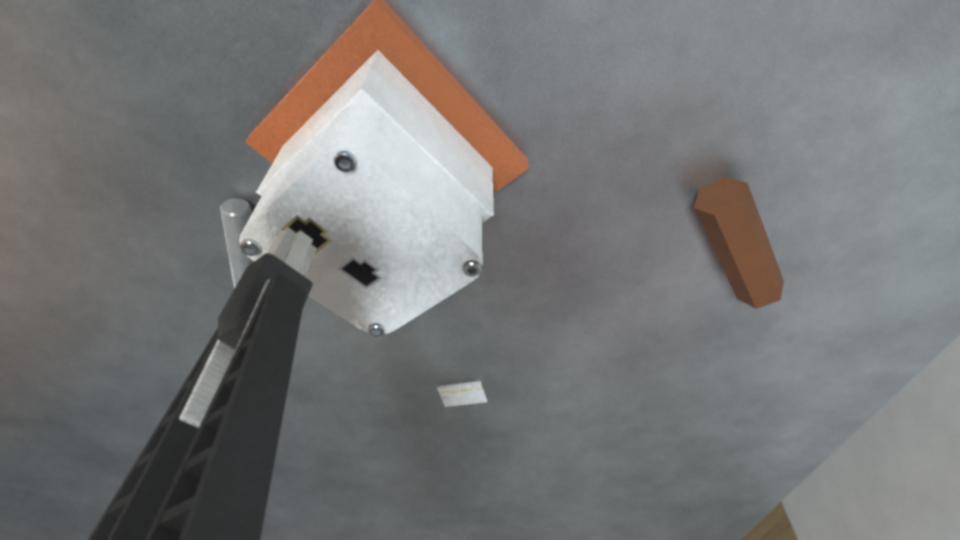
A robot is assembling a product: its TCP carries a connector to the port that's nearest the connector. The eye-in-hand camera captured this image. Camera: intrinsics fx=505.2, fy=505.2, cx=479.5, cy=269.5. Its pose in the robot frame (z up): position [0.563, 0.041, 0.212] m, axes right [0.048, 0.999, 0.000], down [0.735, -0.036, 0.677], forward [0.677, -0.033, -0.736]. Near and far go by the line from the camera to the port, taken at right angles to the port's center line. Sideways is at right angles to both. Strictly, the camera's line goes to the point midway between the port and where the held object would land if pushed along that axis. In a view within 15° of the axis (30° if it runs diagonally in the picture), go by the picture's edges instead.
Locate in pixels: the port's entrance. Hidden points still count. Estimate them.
[306, 235]

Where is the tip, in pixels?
[297, 241]

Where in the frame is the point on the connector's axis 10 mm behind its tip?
[286, 263]

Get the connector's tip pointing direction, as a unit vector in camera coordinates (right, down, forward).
[0.09, -0.72, 0.69]

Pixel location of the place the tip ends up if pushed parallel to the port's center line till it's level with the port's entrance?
[301, 231]

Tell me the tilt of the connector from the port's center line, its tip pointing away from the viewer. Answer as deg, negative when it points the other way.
-6

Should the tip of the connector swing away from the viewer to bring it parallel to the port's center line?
Yes

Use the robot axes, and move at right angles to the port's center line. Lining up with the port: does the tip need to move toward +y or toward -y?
+y

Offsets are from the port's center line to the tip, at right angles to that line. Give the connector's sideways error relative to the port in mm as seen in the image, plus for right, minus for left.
-2.0 mm

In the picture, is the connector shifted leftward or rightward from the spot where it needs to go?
It's shifted leftward.

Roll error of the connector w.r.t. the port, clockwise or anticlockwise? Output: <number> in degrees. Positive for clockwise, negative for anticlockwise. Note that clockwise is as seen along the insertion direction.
2

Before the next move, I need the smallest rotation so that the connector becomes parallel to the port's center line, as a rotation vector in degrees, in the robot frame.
[-5, -4, 0]

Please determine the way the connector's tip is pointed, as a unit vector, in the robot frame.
[-0.06, 0.09, -0.99]

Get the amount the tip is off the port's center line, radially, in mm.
2.1
